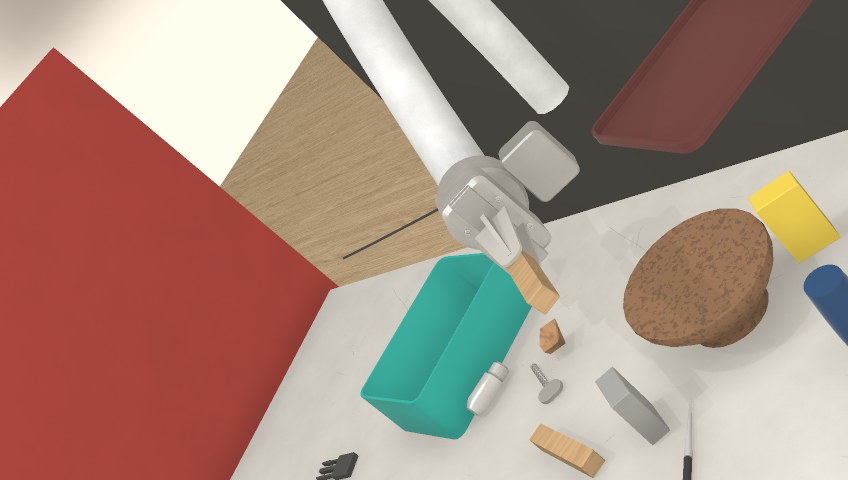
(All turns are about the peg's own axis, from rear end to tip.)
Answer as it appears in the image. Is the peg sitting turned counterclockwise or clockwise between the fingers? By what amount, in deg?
Counterclockwise, 6°
